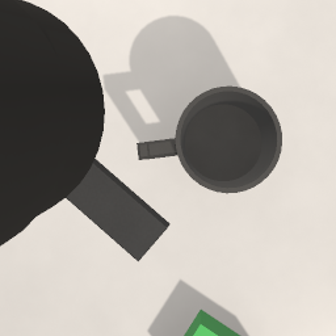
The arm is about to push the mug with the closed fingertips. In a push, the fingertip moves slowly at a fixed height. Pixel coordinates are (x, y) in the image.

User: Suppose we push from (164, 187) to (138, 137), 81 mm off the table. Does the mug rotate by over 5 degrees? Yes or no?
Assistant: Yes

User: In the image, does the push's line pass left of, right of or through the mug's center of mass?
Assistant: Left of it

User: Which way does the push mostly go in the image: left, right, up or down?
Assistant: up
